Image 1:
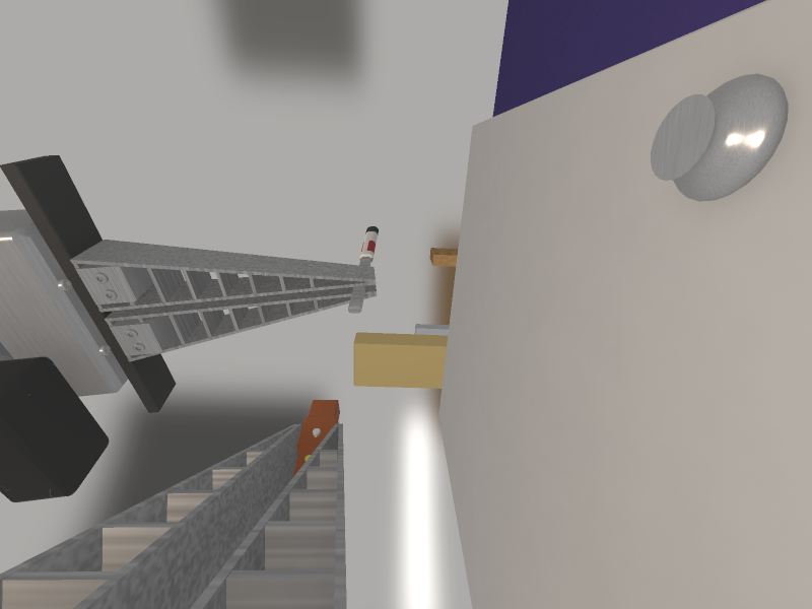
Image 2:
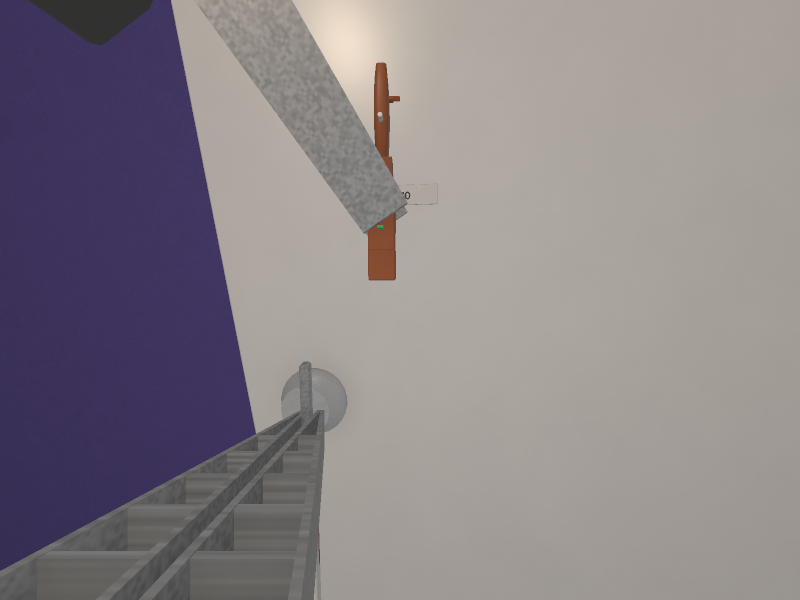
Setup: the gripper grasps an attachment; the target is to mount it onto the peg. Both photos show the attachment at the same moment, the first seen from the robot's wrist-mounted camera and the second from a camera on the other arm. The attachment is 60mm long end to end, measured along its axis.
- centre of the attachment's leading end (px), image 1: [326, 406]
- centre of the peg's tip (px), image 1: [354, 310]
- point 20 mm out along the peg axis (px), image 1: [348, 337]
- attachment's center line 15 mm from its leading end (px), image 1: [319, 436]
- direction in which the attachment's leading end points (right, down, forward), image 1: [0.00, -0.54, 0.84]
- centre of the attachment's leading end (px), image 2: [382, 279]
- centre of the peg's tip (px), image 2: [305, 362]
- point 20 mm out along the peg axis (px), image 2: [303, 306]
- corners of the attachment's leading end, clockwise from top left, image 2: [368, 280], [371, 279], [396, 279], [395, 280]
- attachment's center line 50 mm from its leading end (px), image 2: [382, 106]
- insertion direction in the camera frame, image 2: [0.00, 0.99, 0.12]
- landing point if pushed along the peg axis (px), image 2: [383, 372]
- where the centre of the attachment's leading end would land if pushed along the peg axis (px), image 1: [337, 360]
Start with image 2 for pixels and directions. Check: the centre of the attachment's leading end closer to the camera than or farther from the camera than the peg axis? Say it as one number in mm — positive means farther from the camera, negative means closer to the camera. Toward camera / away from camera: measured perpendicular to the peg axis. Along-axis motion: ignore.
-15.4
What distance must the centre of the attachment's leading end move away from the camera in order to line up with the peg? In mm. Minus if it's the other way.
15.4
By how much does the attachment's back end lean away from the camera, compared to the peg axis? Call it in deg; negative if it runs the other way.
0
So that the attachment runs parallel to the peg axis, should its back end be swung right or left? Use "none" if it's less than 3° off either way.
none
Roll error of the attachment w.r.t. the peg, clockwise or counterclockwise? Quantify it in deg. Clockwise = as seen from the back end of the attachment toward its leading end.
clockwise, 1°
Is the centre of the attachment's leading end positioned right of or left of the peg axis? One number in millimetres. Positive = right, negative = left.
25.6
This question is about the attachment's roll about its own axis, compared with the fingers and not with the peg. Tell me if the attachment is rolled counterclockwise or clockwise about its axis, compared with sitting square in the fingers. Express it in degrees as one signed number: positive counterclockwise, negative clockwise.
0
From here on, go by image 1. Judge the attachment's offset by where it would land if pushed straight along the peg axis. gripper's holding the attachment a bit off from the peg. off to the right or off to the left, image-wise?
to the left
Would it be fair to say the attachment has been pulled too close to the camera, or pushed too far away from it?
pushed
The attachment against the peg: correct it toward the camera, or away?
toward the camera
